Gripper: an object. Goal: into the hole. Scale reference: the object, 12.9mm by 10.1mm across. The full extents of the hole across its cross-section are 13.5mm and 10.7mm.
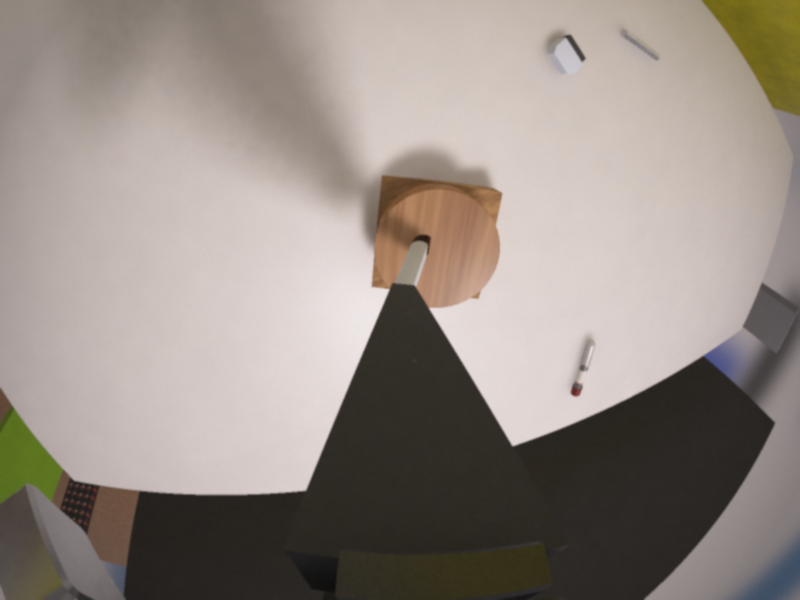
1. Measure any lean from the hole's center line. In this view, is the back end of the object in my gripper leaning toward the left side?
Yes
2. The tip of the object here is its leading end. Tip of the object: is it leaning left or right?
Right.
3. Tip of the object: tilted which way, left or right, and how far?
17° to the right
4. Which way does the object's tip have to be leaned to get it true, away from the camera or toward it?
Away
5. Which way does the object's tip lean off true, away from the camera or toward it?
Toward
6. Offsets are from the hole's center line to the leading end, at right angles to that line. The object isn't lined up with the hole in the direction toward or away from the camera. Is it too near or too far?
Too far
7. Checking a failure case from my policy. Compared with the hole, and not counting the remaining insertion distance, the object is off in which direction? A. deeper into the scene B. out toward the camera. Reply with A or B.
A
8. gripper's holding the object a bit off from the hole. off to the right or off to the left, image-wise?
to the left
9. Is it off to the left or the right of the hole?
left
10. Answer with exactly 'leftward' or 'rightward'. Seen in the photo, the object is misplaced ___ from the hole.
leftward
